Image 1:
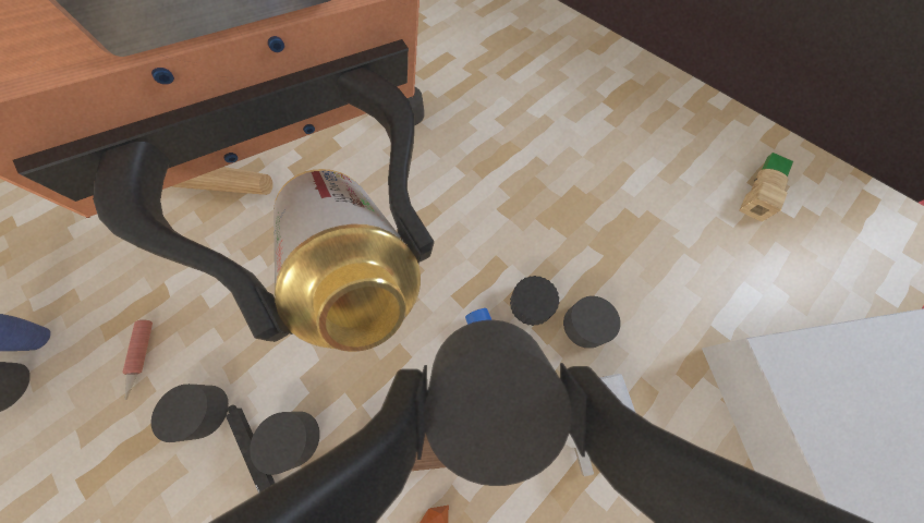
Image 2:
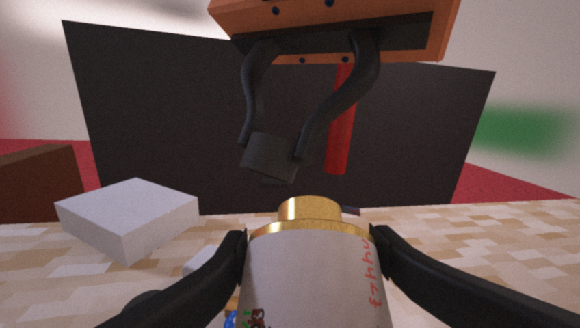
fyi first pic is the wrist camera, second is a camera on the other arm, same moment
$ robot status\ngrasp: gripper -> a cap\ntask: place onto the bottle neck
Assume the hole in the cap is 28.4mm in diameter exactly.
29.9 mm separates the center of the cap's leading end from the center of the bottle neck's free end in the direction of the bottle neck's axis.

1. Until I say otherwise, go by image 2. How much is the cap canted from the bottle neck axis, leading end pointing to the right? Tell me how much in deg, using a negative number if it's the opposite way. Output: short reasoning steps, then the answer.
Leading end at [266, 175]
20 mm back along its center line: [277, 143]
If it were straight, that would be at [269, 150]
The difference has a component of 8.2 px to the right
At about 1.59 px/mm, that's 8.2 / 1.59 = 5.2 mm
Its rear end leans asin(5.2 / 20) = 15° that way, so its leading end points to the left
So: -15
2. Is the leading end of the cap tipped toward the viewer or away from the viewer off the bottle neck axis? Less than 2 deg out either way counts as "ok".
Away
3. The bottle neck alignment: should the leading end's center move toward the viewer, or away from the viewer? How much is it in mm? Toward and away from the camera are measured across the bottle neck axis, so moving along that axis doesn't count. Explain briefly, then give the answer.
Image 2: leading end at [266, 175], bottle neck at [309, 210]
Image 1: leading end at [489, 375], bottle neck at [364, 317]
Let g be the gap along the axis, d the offset away from image 2's camera, and s the offset to the right in image 2
s ≈ -22.8 mm
In image 2 it looks 20.4 mm out along the axis: 0.89 g - 0.44 d - 0.06 s = 20.4
In image 1 it looks 28.2 mm out along the axis: 0.62 g + 0.77 d + 0.16 s = 28.2
Solving: g = 29.9 mm, d = 17.3 mm
So: Toward, 17.3 mm
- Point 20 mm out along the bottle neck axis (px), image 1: [381, 362]
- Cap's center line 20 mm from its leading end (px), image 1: [497, 417]
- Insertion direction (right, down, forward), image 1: [-0.45, -0.44, 0.78]
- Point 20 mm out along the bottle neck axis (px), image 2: [308, 173]
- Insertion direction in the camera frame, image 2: [-0.04, 0.77, -0.63]
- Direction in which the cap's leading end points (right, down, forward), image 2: [-0.32, 0.94, -0.14]
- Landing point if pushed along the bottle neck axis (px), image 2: [259, 223]
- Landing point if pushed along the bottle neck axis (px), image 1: [446, 315]
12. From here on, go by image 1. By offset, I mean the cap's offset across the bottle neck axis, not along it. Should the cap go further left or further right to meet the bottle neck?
left
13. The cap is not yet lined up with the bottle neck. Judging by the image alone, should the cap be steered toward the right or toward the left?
Toward the left
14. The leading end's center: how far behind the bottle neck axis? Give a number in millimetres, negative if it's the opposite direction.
+16.7
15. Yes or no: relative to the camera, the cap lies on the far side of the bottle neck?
Yes
